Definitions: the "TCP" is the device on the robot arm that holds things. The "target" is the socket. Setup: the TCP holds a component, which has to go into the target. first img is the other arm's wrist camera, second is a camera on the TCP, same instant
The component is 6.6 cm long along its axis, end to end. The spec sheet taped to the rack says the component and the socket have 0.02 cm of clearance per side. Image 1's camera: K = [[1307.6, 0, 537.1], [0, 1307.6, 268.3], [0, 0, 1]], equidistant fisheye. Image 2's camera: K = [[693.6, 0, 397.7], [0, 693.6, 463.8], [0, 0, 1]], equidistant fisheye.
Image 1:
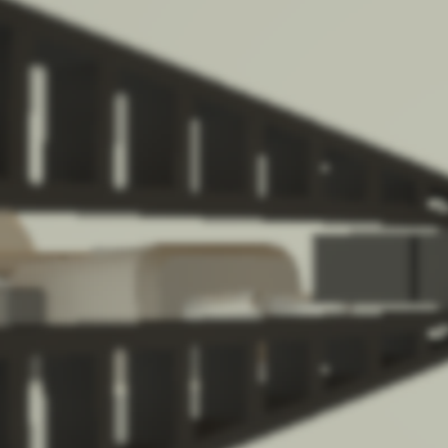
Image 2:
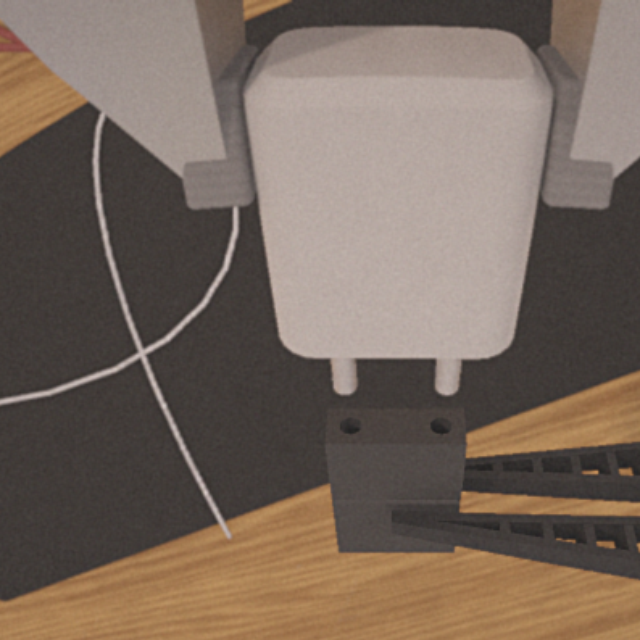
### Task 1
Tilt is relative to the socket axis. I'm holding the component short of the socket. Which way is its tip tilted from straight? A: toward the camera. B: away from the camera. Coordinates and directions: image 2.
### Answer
B
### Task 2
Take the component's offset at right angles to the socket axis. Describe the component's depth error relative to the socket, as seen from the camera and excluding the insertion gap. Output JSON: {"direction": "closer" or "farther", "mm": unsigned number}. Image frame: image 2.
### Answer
{"direction": "closer", "mm": 5.4}
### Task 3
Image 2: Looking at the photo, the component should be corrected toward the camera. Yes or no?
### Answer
No
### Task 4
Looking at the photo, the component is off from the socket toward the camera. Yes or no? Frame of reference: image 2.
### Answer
Yes
